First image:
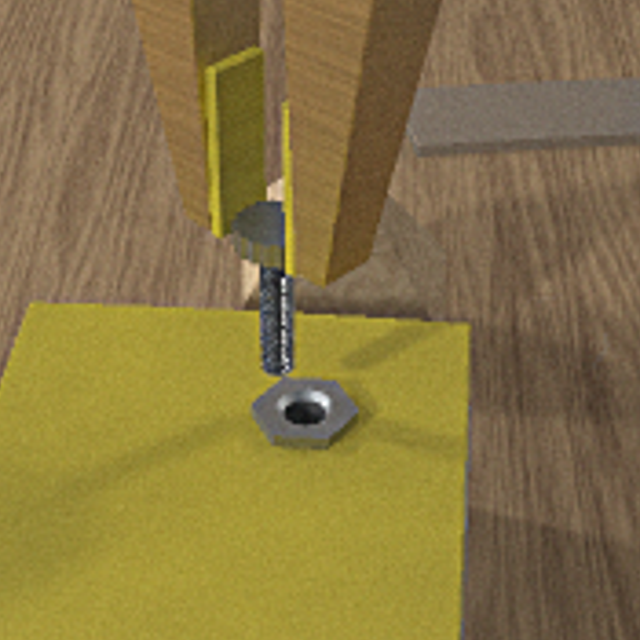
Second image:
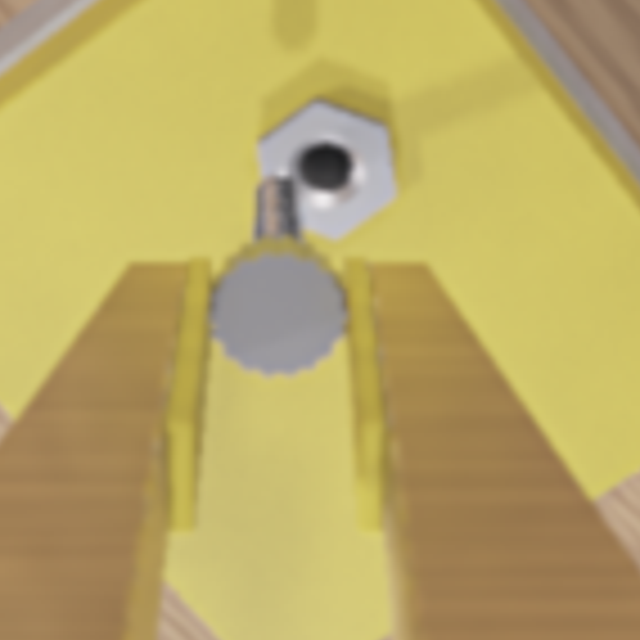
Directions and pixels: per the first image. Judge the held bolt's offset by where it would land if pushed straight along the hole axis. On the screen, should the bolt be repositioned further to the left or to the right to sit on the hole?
It should be repositioned further to the right.
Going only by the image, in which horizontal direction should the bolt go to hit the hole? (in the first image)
Rightward
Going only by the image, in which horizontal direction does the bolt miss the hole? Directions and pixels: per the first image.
Leftward
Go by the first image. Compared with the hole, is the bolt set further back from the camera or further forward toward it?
Further back
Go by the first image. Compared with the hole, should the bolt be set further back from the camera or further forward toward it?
Further forward
